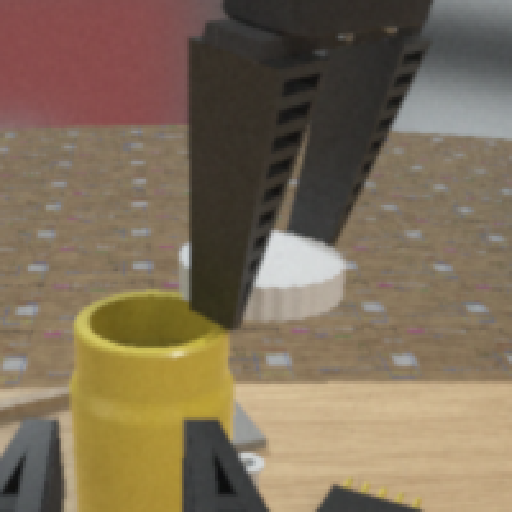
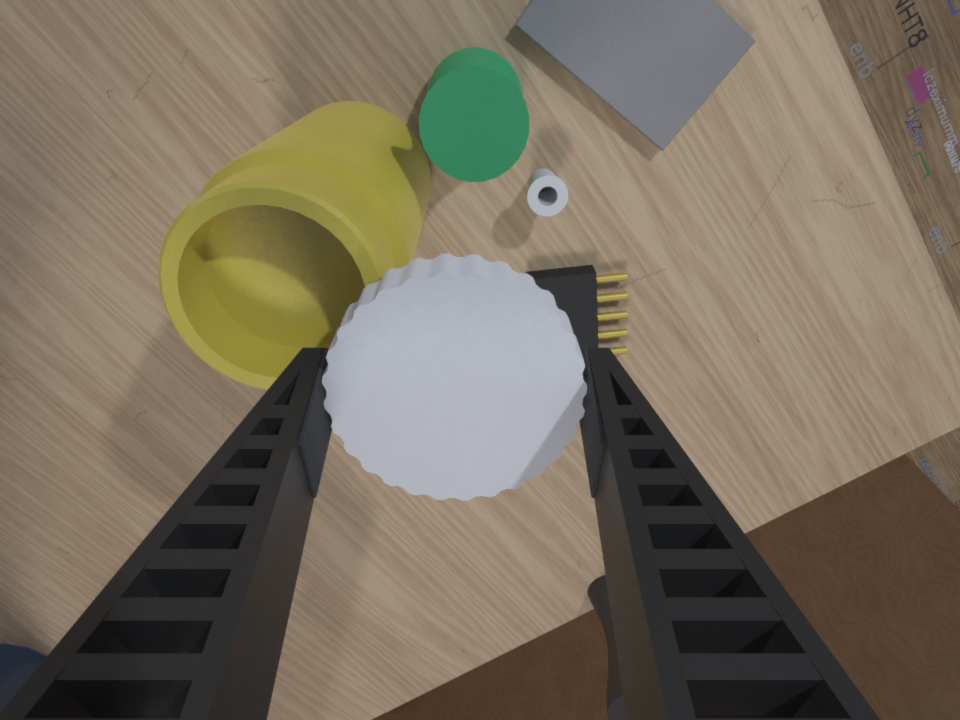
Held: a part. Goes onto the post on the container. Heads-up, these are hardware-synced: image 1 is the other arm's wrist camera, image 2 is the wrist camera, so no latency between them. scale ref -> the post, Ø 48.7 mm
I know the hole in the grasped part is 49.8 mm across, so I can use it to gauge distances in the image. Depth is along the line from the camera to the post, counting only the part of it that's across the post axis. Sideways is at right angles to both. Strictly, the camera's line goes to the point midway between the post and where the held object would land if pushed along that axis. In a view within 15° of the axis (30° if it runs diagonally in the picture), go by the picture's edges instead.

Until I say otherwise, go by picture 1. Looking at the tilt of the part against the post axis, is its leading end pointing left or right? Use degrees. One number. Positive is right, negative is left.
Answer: 0
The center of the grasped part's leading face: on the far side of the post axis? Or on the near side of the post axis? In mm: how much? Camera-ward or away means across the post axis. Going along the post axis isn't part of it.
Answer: Far side, 24 mm
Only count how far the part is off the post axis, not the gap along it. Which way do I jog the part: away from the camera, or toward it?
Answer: toward
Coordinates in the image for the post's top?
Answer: [151, 319]
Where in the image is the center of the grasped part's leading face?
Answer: [260, 287]
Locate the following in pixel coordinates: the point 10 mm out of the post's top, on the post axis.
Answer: [151, 290]
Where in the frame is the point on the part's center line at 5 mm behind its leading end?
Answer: [261, 274]
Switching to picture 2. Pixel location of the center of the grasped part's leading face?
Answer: [456, 371]
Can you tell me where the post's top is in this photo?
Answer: [273, 297]
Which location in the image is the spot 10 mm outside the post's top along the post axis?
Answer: [259, 316]
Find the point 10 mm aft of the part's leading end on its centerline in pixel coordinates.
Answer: [455, 394]
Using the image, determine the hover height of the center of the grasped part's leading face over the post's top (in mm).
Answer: 2 mm
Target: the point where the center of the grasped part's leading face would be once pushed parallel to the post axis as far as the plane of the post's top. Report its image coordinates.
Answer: [456, 367]
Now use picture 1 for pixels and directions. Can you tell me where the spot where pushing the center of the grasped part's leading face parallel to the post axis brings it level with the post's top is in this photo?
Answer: [260, 293]
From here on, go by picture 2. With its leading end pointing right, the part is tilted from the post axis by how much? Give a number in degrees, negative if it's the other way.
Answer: 0
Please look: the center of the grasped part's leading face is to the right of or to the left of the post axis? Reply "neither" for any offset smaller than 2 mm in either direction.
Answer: Right
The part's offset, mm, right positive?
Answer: 43 mm
